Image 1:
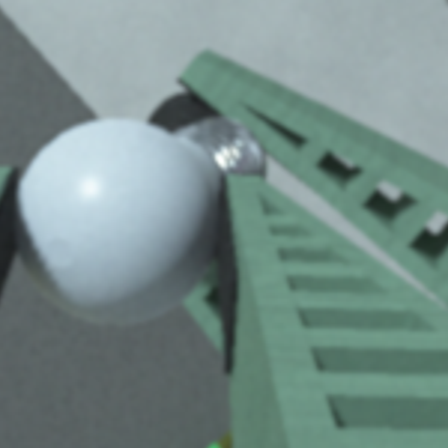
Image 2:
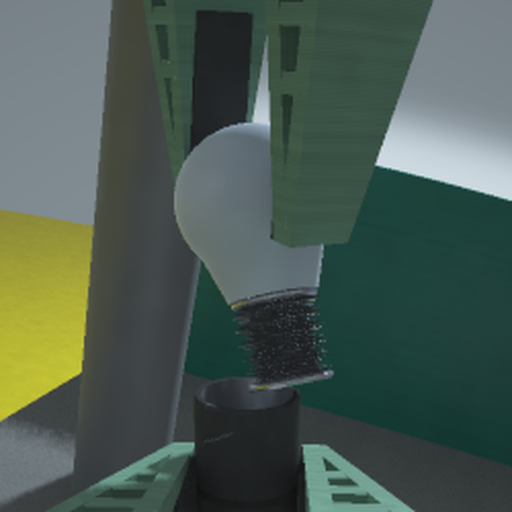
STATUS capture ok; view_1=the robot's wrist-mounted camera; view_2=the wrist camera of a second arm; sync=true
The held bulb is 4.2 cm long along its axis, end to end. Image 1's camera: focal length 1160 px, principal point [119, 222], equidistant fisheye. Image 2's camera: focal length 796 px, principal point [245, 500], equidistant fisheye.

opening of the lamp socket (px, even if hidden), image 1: [180, 182]
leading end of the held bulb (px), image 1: [224, 163]
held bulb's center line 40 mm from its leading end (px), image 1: [68, 248]
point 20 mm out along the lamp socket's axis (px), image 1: [164, 229]
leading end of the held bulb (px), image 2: [291, 384]
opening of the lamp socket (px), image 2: [247, 392]
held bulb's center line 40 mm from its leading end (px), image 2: [240, 138]
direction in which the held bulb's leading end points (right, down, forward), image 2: [0.20, 0.97, 0.15]
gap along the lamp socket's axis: 3 mm
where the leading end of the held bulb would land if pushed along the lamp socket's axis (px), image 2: [291, 400]
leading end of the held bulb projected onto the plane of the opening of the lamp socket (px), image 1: [226, 158]
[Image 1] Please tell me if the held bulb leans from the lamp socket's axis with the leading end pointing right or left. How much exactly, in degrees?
right, 21°
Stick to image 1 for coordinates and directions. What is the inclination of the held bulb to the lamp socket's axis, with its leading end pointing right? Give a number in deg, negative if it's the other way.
+21
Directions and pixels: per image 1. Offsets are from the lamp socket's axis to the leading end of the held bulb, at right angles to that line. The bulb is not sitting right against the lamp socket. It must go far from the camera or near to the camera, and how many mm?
Far from the camera, by 5 mm.
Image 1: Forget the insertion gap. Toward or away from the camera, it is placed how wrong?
Too much toward the camera
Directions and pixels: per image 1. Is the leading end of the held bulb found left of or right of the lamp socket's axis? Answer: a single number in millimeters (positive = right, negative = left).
+5
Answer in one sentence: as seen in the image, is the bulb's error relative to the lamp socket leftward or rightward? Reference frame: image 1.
Its error is rightward.
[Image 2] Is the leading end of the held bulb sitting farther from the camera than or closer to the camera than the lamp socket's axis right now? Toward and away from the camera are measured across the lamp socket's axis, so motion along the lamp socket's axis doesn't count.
closer
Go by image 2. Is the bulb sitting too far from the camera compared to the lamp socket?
No
